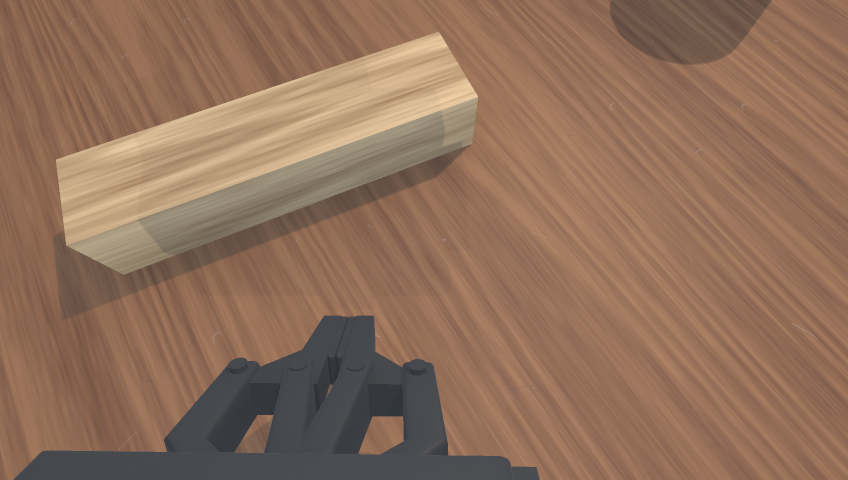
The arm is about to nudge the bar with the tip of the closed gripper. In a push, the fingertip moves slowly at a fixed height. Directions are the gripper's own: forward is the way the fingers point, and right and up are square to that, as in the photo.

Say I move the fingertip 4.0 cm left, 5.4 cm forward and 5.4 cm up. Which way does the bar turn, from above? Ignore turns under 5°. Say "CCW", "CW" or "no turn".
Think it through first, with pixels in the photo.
The push goes from (349, 329) to (259, 127).
In the photo, it goes mostly up.
The center of mass is at (284, 150). Projected to the push's height, it's at (286, 154).
The push's line passes left of the center of mass.
Pushing up, left of the center of mass, turns it clockwise.
Answer: CW

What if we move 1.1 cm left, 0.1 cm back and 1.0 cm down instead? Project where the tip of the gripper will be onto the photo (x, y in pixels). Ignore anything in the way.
(317, 359)

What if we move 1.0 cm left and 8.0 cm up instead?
(287, 49)

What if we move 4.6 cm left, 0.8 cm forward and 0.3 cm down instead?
(215, 322)

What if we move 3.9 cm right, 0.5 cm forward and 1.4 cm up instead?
(476, 283)

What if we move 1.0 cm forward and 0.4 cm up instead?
(353, 302)
